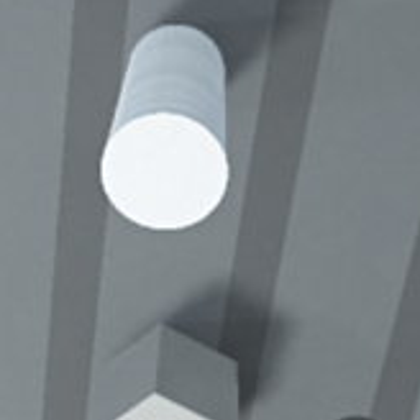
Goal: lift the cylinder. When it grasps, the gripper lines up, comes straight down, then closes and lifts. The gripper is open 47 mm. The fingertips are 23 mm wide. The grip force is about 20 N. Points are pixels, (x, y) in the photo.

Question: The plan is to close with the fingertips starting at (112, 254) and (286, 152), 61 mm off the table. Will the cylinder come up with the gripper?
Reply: Yes
